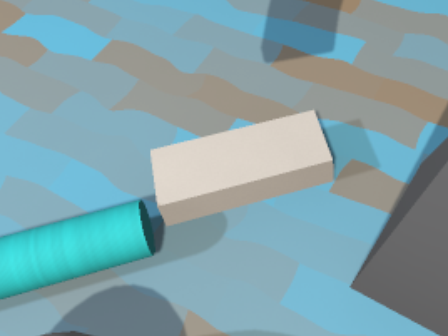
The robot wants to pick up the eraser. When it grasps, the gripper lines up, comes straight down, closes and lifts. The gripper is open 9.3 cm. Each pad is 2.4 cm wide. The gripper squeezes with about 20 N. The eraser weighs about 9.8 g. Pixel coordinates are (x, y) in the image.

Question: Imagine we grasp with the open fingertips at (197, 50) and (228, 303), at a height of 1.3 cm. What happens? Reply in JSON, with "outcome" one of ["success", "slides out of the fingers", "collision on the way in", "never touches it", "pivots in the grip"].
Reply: {"outcome": "never touches it"}
